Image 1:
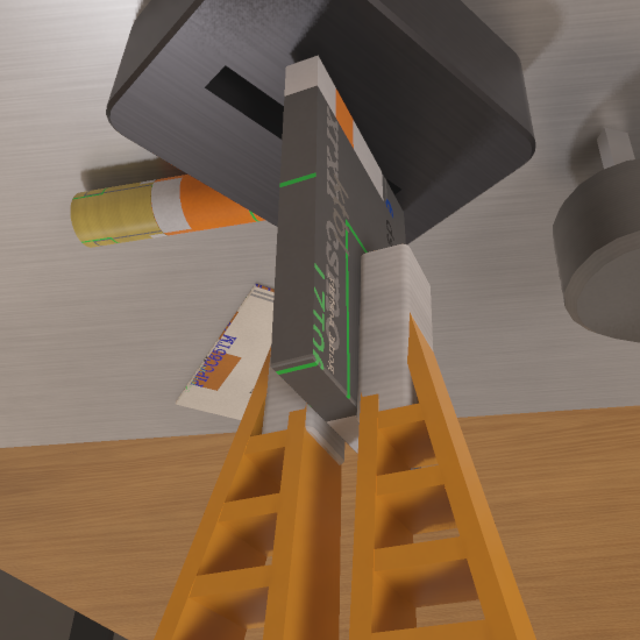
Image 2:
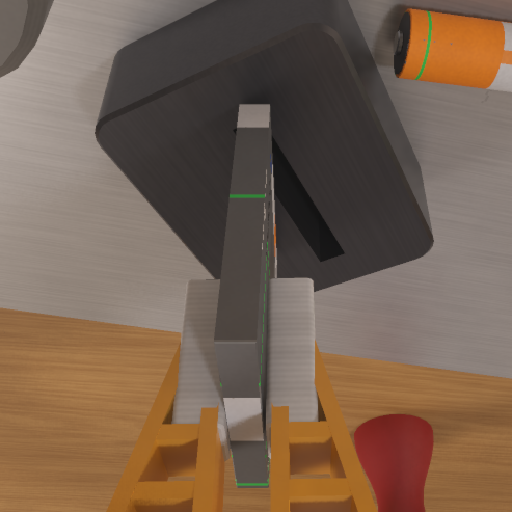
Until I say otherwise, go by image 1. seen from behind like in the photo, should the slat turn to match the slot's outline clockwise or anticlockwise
anticlockwise

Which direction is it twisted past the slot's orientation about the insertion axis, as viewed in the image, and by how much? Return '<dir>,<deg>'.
clockwise,25

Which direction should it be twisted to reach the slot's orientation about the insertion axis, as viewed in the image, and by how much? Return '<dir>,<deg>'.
counterclockwise,25

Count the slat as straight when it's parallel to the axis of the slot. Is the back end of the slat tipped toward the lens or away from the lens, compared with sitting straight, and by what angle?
Away from the lens, 2°

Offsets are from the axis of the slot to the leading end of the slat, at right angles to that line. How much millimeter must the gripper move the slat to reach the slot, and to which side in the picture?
8.2 mm to the left

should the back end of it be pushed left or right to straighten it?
left

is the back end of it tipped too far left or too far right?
right

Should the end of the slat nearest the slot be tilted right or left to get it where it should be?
right
